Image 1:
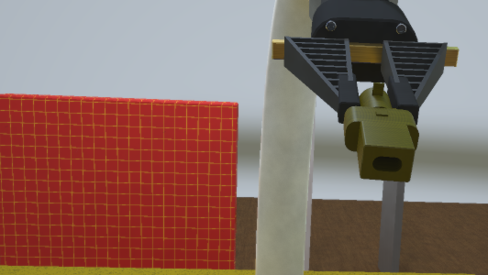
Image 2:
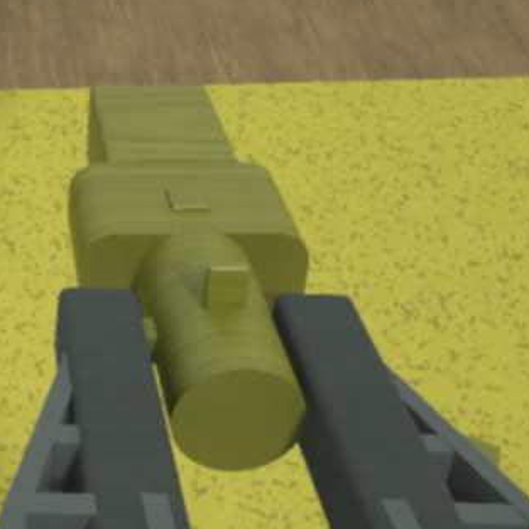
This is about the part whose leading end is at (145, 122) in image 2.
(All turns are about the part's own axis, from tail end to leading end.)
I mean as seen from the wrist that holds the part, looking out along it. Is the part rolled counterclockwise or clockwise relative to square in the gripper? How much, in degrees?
counterclockwise, 2°
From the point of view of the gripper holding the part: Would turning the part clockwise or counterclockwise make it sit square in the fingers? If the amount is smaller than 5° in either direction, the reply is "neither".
neither
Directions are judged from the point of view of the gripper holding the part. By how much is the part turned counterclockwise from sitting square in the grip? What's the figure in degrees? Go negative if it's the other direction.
2
